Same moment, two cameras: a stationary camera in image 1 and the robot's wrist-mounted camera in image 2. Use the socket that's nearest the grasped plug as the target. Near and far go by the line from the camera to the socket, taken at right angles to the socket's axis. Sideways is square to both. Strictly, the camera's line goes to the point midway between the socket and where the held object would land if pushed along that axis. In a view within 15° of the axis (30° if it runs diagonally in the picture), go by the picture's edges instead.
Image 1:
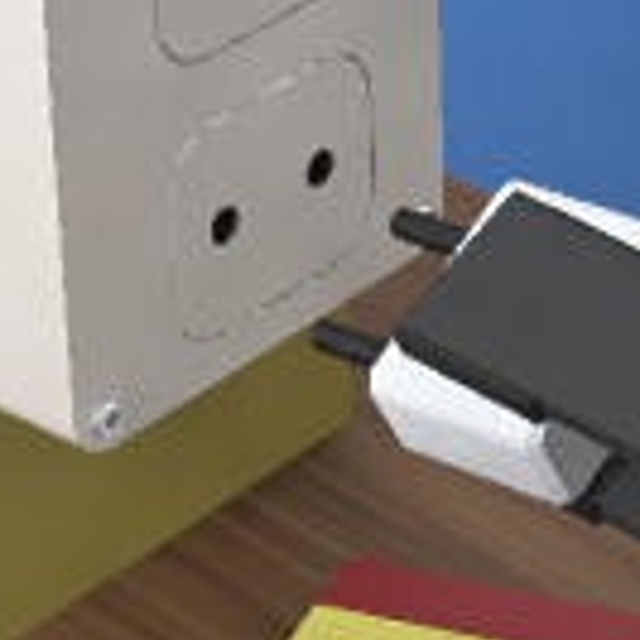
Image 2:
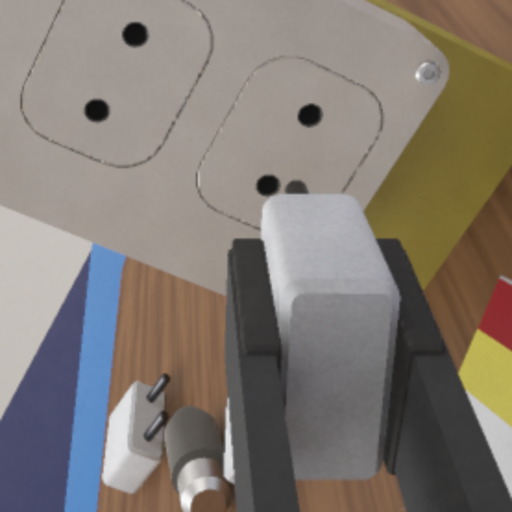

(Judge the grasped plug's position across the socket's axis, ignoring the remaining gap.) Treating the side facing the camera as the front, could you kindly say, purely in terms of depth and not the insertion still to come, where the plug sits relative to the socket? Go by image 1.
In front of it
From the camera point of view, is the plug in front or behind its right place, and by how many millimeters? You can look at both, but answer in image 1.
In front, 5.3 mm
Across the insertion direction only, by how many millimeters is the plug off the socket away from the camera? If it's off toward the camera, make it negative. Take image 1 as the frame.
-5.3 mm
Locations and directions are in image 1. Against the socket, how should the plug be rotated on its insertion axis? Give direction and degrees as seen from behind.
Clockwise 27°
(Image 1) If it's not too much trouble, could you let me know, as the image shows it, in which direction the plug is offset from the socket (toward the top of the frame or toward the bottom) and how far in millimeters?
Toward the bottom of the frame, 5.3 mm
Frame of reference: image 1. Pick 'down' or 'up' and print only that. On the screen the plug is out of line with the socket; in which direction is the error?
down
